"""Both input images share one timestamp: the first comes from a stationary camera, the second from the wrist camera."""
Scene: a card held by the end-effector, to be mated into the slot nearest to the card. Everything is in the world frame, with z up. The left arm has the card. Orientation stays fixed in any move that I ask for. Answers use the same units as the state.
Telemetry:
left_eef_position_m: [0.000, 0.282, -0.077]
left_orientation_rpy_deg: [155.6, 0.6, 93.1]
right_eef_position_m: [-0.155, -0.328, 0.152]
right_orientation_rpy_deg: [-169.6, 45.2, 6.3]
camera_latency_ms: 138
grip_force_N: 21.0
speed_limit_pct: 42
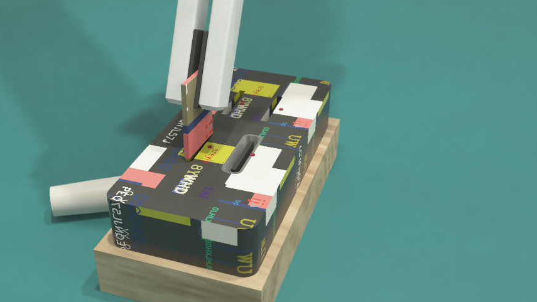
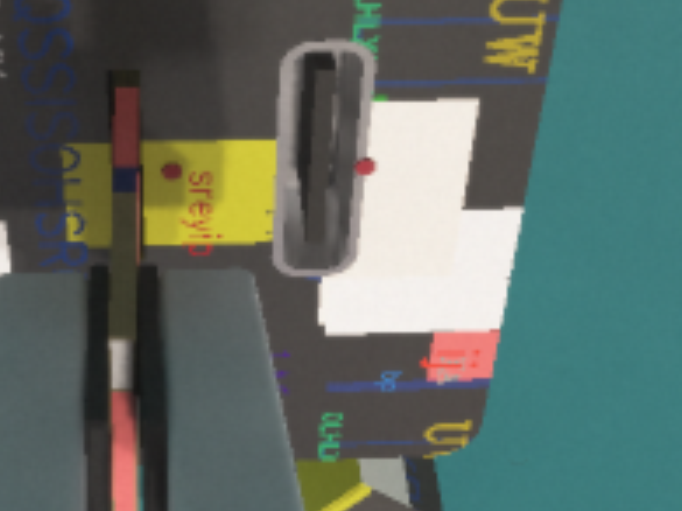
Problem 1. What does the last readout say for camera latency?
138 ms

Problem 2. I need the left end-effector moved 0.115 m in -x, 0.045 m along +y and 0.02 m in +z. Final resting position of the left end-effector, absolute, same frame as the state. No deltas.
[-0.115, 0.327, -0.057]

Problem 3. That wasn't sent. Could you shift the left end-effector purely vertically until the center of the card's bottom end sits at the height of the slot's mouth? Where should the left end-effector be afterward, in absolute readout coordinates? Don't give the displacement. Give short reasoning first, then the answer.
Now at [0.000, 0.282, -0.077]
Move by [0.000, 0.000, -0.001]
x: 0.000 + 0.000 = 0.000
y: 0.282 + 0.000 = 0.282
z: -0.077 - 0.001 = -0.078
Answer: [0.000, 0.282, -0.078]
